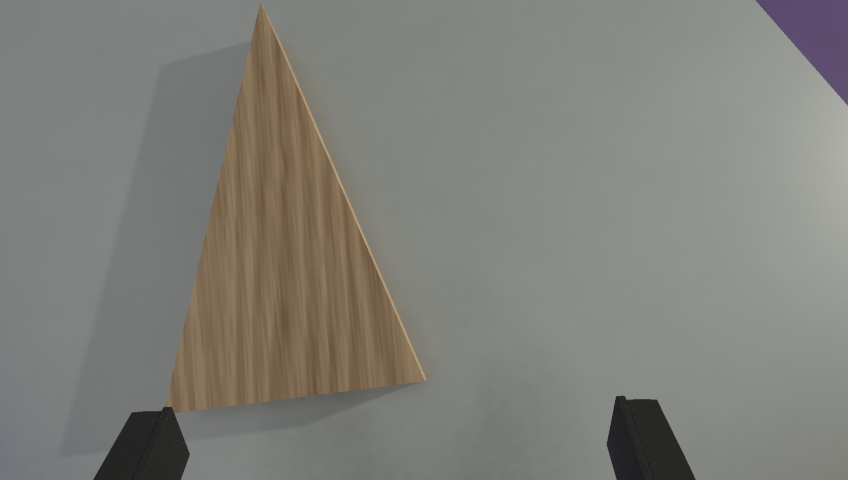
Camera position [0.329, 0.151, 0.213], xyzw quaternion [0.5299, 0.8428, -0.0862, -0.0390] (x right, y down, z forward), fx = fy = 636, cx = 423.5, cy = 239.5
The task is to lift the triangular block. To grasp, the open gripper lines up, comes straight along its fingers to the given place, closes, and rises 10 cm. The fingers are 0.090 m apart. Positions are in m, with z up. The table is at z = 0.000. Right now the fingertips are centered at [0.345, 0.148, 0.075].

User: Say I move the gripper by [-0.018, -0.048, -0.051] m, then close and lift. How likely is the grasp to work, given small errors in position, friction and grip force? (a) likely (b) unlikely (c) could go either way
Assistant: c

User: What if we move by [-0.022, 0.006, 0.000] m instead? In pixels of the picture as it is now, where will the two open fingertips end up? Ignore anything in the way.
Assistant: [258, 348] and [678, 337]

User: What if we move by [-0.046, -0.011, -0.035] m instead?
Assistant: [280, 243] and [605, 233]

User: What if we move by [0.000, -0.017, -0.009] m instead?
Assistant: [134, 392] and [530, 382]
